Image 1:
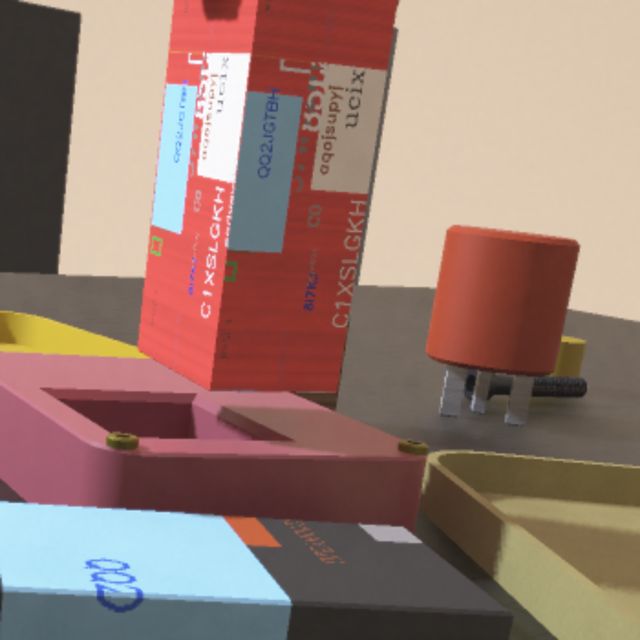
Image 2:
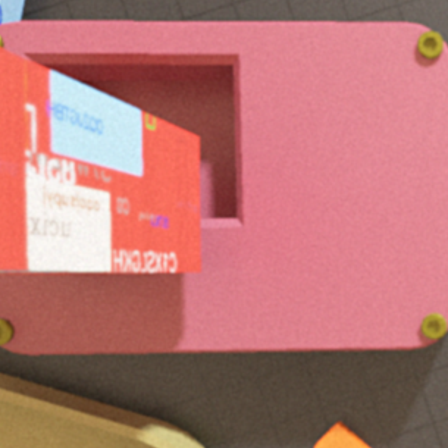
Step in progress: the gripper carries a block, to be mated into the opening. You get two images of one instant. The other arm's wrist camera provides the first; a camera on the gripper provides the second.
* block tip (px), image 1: (233, 371)
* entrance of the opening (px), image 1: (161, 413)
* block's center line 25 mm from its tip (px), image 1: (248, 253)
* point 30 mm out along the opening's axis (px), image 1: (178, 271)
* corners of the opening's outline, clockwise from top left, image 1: (49, 389), (193, 394), (283, 439), (123, 435)
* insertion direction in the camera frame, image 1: [-0.11, 0.95, 0.29]
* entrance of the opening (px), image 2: (134, 140)
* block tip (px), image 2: (112, 205)
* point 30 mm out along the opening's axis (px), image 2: (67, 118)
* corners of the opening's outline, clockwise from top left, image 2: (31, 61), (230, 62), (234, 218), (37, 219)
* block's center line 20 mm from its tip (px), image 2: (61, 196)
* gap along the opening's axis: 9.8 mm
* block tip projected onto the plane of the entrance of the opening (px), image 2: (131, 208)
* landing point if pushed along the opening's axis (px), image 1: (227, 416)
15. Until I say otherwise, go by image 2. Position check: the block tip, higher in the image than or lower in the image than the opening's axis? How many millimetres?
15.1 mm lower
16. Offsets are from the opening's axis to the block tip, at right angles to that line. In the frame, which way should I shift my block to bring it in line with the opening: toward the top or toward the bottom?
top
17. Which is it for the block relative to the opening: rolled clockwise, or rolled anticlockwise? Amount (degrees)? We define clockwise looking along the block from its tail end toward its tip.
0°
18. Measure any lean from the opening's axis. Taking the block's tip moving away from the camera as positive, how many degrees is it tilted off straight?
-2°
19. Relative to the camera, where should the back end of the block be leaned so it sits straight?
Toward the camera
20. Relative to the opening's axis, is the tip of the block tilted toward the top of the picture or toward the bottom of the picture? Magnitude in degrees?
1° down
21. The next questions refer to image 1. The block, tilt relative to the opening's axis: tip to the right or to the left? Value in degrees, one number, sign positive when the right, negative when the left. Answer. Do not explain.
0
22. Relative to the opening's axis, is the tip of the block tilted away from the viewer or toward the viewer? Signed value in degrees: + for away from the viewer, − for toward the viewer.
3
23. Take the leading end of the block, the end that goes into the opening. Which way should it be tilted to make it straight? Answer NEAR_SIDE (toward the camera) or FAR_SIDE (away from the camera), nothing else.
NEAR_SIDE
